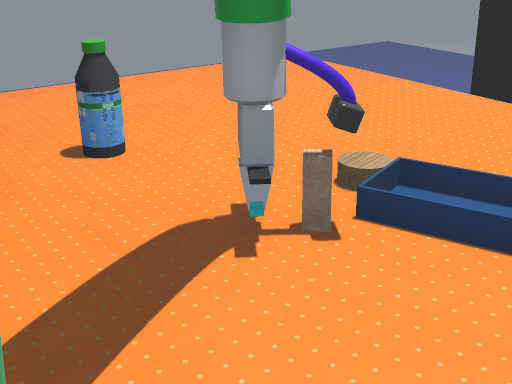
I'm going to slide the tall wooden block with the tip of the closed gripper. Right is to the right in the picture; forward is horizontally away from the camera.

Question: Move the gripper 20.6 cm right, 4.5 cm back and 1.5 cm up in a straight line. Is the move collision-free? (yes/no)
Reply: no
